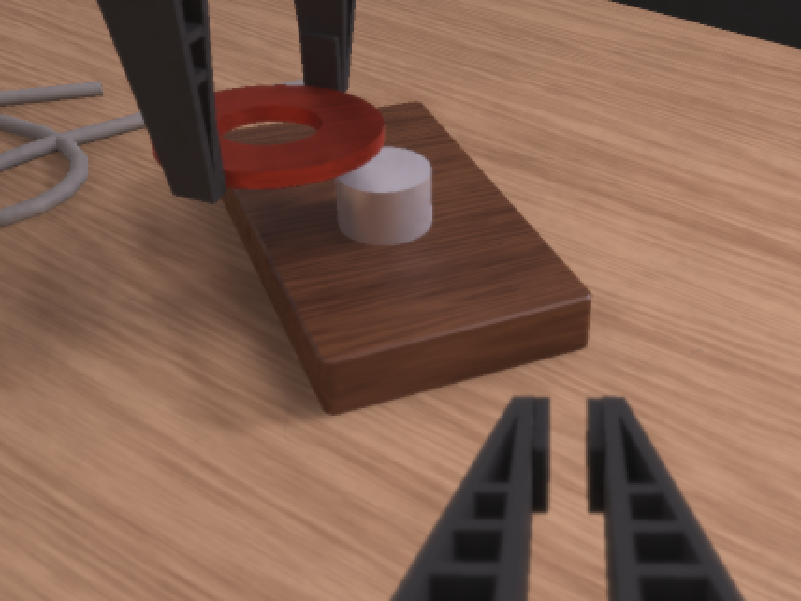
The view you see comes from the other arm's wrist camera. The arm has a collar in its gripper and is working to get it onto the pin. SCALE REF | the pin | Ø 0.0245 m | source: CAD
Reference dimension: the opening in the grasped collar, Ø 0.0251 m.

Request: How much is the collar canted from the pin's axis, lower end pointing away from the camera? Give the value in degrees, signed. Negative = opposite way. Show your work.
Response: Lower end at [271, 141]
10 mm back along its center line: [267, 101]
If it were straight, that would be at [266, 103]
The difference has a component of 1.2 px further from the camera
At about 1.8 px/mm, that's 1.2 / 1.8 = 0.7 mm
Its tail end leans asin(0.7 / 10) = 4° that way, so its lower end points nearer to the camera
Answer: -4
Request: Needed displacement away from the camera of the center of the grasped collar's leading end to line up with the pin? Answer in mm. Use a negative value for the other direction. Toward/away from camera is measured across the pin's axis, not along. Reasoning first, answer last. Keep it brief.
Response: Lower end at [271, 141], pin at [383, 168]
Gap along the axis ≈ 11.4 mm
Pushed straight on, it lands at [275, 182]
Its miss has a component of 8.3 px nearer to the camera
Scale that way ≈ 1.91 px/mm
Offset = 8.3 / 1.91 = 4.3 mm
Answer: +4.3
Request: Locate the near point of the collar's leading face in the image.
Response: [269, 189]
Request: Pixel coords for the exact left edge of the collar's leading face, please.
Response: [153, 146]
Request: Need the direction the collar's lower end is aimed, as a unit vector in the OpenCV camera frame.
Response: [-0.04, 0.86, 0.52]
